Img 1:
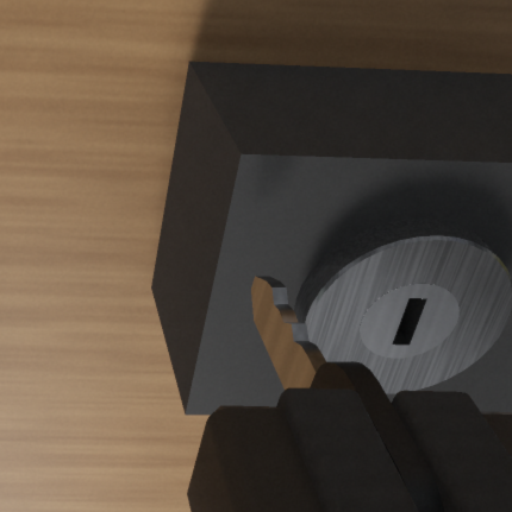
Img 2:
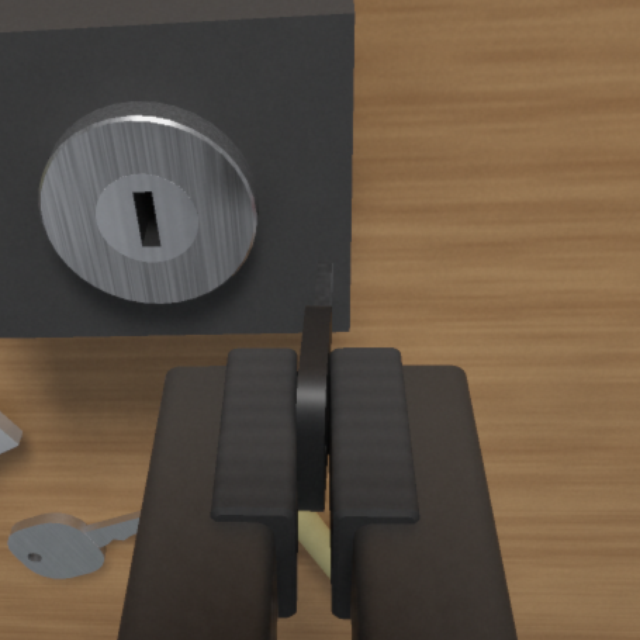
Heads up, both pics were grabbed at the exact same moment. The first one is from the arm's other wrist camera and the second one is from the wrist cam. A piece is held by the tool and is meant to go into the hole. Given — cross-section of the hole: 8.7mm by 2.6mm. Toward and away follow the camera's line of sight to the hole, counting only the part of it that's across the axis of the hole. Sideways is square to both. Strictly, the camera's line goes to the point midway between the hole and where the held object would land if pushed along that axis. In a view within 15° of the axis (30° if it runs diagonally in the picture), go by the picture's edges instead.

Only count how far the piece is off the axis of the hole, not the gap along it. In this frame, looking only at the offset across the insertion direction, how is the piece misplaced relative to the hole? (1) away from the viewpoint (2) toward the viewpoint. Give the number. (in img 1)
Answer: 2
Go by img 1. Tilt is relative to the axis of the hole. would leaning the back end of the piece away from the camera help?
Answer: no
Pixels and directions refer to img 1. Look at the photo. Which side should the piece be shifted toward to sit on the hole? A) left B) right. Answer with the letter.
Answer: B
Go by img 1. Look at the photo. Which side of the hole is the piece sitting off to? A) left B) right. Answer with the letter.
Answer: A
